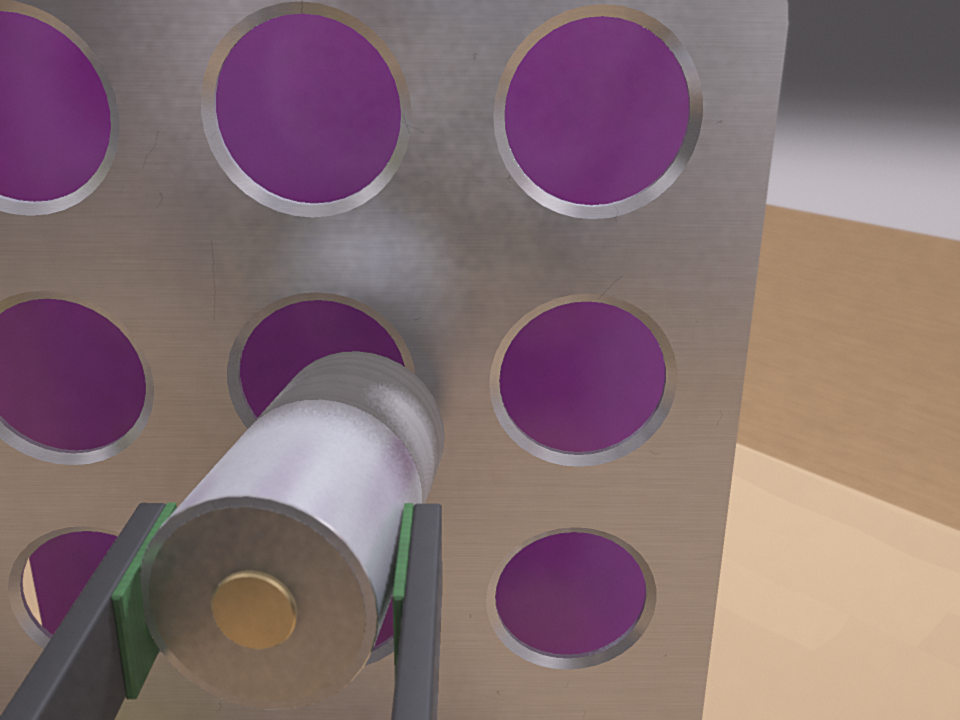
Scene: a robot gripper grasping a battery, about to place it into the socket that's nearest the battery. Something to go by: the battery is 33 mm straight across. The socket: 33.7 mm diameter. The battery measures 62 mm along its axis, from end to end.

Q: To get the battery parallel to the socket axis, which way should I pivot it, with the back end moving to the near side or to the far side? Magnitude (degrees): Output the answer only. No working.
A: Far side, 1°
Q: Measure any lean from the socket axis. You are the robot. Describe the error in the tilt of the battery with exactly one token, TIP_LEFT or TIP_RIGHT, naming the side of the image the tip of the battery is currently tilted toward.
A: TIP_RIGHT
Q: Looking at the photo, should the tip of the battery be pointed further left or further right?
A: It should be pointed further left.
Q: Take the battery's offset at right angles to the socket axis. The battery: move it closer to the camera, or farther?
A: Closer
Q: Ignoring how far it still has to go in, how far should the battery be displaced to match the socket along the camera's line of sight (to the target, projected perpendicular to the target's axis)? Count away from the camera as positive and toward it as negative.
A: -3.8 mm
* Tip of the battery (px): x=360, y=432
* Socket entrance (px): x=321, y=382
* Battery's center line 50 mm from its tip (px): x=281, y=565
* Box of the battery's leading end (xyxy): [278, 351, 444, 508]
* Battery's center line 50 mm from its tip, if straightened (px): x=324, y=585
